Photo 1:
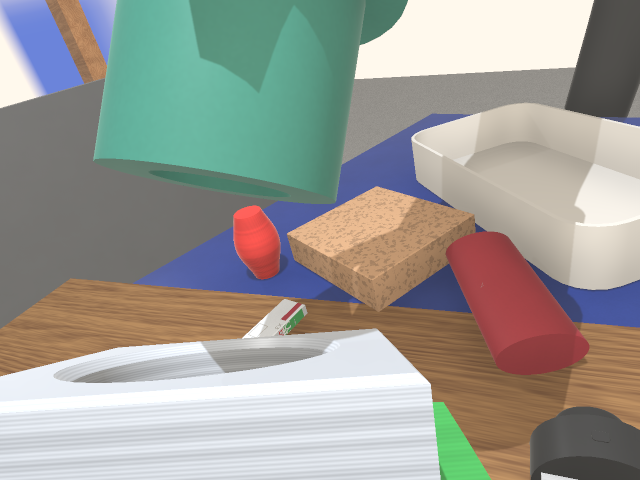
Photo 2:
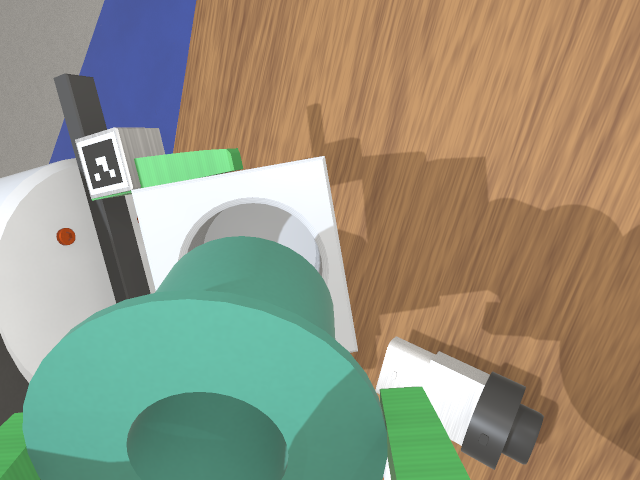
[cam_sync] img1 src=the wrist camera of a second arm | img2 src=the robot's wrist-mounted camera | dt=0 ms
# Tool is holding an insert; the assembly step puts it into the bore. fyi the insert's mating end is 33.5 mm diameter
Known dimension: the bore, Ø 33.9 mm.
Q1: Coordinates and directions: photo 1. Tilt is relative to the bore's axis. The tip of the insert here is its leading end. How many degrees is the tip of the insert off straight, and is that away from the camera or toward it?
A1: 10°, away from the camera
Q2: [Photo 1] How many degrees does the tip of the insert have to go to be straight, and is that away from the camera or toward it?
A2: 10°, toward the camera
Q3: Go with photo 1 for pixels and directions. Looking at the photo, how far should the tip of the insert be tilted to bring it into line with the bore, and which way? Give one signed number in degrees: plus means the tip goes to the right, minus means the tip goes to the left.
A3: 11°
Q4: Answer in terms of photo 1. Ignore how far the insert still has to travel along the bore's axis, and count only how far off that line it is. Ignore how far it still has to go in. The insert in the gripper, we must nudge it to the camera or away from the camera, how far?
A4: Away from the camera, 1.1 mm.
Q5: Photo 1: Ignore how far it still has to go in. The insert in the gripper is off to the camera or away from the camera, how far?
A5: To the camera, 1.1 mm.
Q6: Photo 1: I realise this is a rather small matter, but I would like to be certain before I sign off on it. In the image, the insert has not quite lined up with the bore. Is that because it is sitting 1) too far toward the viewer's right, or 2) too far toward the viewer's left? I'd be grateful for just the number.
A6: 1
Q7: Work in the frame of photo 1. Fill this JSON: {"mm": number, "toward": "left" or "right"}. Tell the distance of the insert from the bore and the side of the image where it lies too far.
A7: {"mm": 2.9, "toward": "right"}
